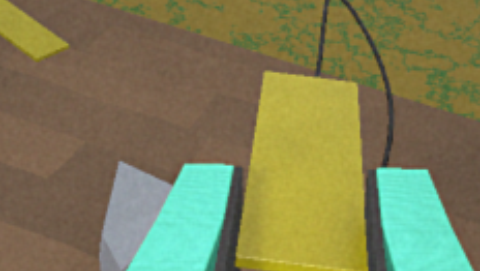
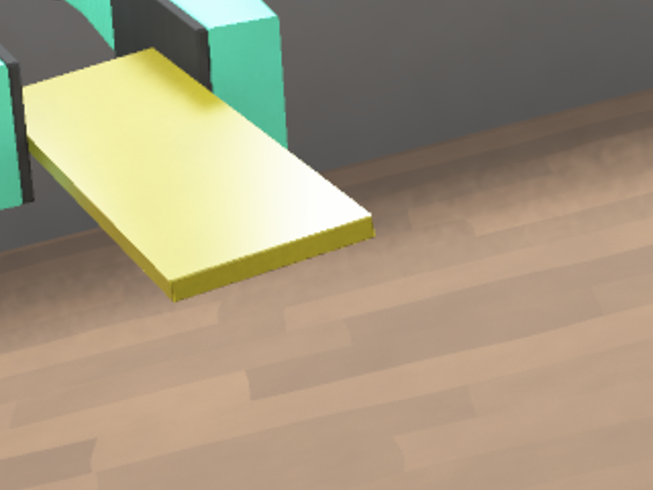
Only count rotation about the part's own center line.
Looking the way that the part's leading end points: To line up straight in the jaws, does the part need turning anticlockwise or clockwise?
Anticlockwise
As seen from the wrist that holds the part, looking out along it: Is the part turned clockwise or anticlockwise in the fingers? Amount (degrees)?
Clockwise, 7 deg
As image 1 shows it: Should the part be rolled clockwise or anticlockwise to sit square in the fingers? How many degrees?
Anticlockwise, 7 deg
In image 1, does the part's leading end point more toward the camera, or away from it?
Away
